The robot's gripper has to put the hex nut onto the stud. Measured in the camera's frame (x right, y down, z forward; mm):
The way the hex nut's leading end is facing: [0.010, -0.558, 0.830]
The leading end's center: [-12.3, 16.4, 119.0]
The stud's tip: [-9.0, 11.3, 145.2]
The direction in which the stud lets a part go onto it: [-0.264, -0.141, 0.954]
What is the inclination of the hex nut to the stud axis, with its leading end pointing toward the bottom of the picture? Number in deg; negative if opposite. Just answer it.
-26
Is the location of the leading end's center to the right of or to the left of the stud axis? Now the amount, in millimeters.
10.3 mm left
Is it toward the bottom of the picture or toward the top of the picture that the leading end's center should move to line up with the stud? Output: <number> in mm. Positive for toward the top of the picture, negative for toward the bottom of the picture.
1.2
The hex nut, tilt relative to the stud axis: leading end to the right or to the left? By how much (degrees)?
14 degrees right
